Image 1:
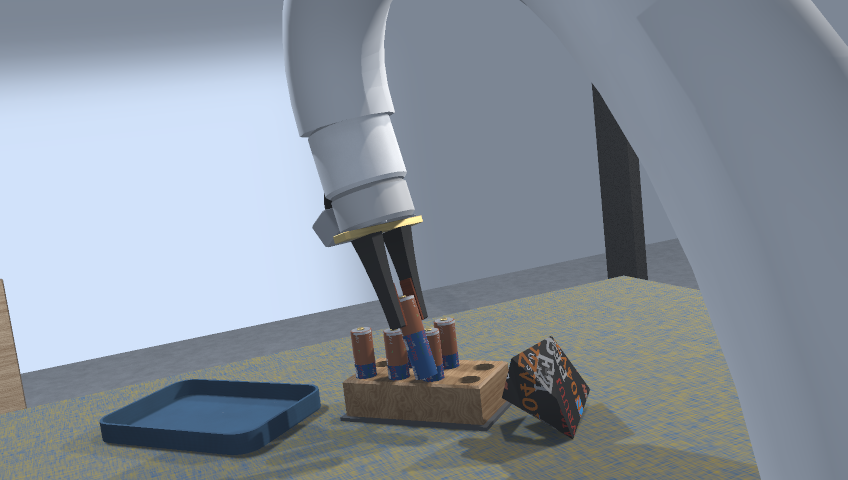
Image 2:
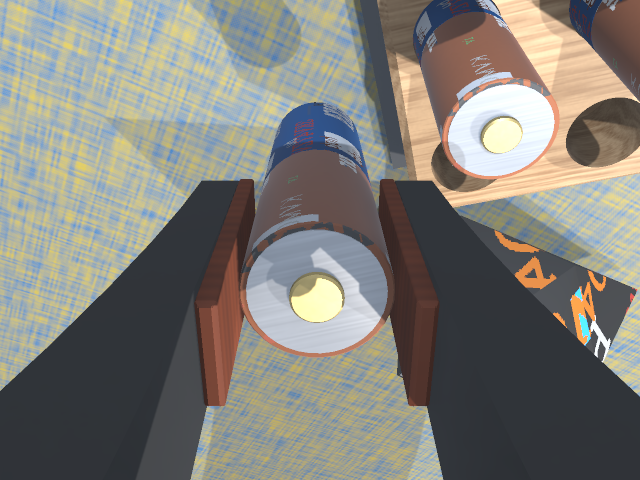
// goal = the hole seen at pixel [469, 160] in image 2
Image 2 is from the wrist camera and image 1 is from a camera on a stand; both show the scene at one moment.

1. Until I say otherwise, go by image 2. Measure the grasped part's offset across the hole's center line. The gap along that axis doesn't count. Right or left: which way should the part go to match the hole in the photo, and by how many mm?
Right, 33.8 mm
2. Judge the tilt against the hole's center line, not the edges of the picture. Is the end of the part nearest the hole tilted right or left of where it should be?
left
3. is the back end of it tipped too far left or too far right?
right
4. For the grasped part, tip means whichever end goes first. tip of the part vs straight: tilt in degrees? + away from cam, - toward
+15°
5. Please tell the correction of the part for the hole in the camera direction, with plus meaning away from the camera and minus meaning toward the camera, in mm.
+20.3 mm
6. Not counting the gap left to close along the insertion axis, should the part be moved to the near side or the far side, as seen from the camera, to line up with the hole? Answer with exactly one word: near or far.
far
